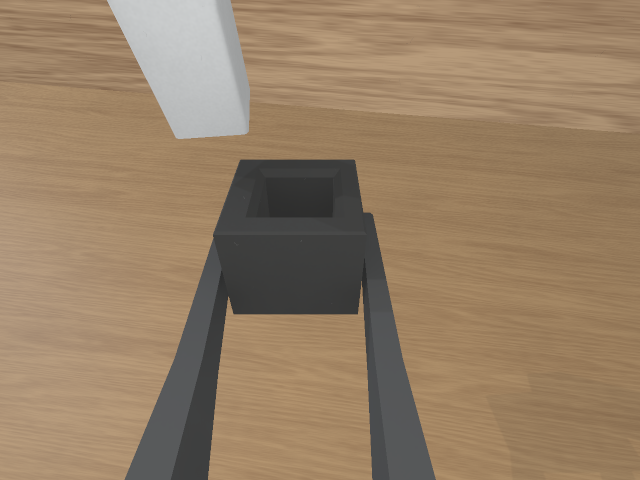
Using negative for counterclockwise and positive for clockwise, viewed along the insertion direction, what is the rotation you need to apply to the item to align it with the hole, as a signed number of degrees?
+5°
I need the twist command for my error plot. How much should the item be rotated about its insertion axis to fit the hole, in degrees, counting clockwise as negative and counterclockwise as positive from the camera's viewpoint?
-5°
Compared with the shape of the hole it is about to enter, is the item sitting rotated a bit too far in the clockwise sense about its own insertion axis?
No
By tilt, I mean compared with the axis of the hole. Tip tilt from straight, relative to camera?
19° away from the camera.
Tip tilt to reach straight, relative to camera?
19° toward the camera.
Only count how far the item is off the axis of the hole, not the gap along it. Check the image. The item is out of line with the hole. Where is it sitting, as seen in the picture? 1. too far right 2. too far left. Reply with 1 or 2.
2
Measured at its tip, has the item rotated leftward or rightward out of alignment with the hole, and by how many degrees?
Rightward, 5°
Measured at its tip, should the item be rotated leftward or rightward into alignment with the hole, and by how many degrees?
Leftward, 5°
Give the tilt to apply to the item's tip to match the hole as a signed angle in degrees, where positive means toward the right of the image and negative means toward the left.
-5°
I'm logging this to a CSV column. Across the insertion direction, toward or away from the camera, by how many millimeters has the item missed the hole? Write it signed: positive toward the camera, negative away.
-22
